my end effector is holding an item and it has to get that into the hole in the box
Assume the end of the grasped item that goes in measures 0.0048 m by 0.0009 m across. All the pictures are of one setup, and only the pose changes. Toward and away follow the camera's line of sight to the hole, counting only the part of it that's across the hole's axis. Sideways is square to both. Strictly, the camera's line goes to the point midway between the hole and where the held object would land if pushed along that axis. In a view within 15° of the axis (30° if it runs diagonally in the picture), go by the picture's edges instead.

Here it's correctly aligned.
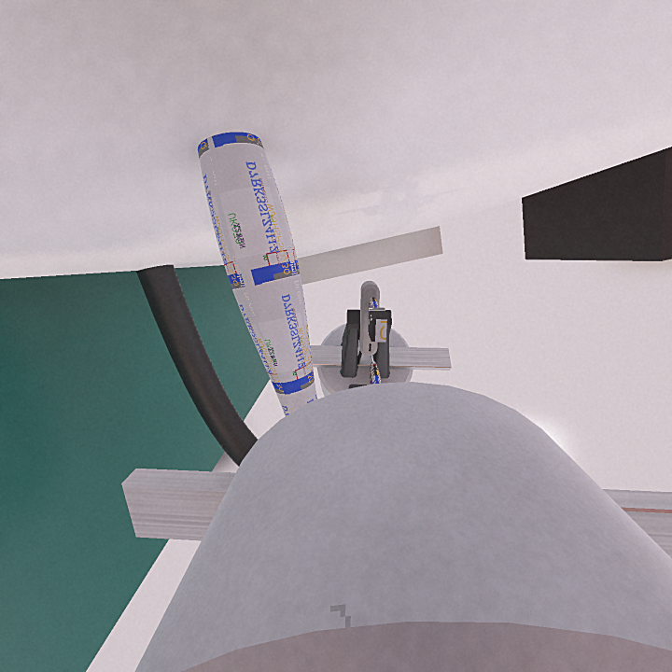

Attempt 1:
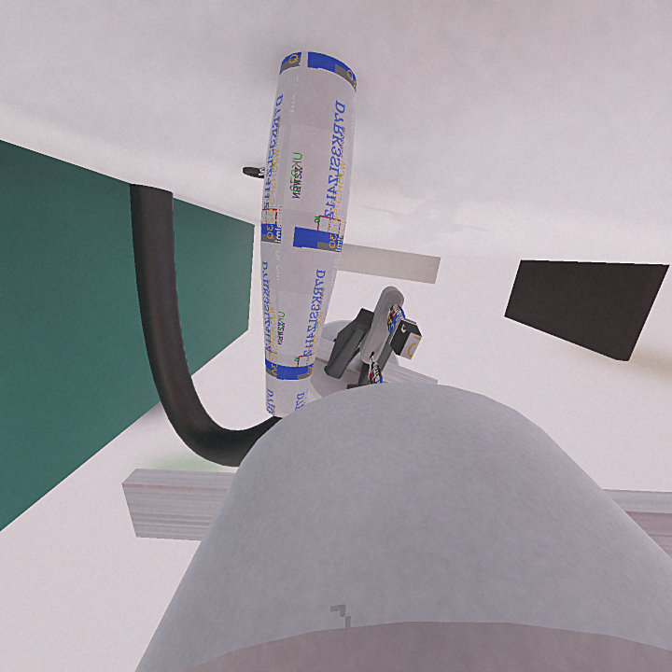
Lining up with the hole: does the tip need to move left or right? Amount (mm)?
1 mm right
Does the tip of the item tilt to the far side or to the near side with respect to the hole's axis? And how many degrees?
0 degrees
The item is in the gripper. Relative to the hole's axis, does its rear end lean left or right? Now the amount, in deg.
1 degree right
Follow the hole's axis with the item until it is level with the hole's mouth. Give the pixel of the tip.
(370, 357)
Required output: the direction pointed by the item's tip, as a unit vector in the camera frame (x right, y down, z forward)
[0.05, -0.30, 0.95]

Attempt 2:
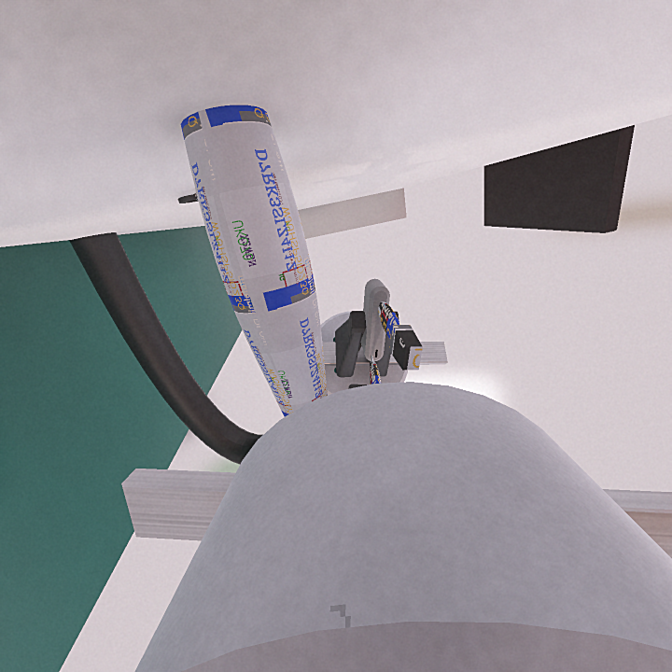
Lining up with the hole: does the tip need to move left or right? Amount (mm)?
3 mm right
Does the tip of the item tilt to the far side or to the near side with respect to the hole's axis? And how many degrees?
10 degrees to the far side
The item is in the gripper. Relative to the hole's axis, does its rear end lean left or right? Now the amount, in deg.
4 degrees left
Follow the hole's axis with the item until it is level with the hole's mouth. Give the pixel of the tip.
(370, 355)
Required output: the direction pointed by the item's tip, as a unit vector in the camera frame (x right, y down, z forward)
[0.06, -0.30, 0.95]

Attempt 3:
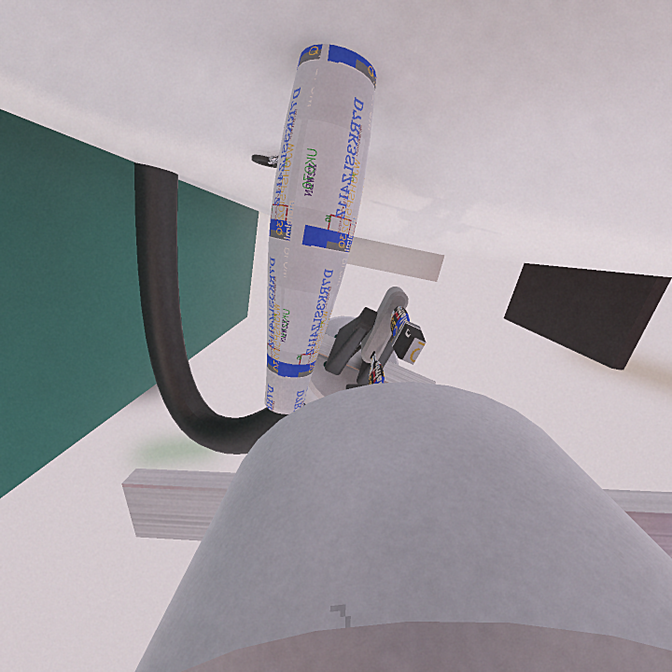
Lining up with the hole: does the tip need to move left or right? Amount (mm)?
0 mm
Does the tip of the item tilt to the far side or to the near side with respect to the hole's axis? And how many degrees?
0 degrees
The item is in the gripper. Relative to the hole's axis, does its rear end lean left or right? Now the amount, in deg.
0 degrees
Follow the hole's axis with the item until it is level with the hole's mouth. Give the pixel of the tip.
(372, 354)
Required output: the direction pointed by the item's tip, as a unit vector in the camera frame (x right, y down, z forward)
[0.07, -0.33, 0.94]

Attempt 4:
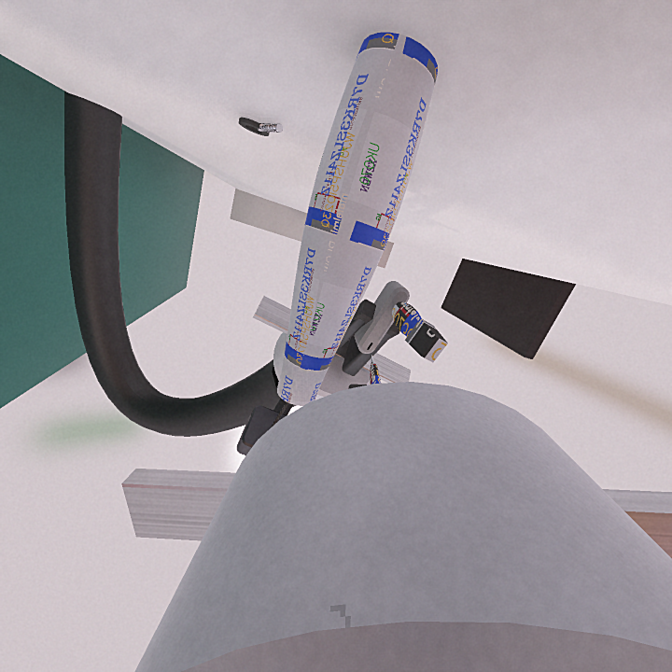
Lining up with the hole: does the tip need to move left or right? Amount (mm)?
2 mm right
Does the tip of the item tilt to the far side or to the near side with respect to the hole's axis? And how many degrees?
9 degrees to the far side
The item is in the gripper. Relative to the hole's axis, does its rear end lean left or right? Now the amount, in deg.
6 degrees left
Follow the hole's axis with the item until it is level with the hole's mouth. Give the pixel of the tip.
(368, 350)
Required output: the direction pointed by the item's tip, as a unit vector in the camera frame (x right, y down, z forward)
[0.06, -0.30, 0.95]
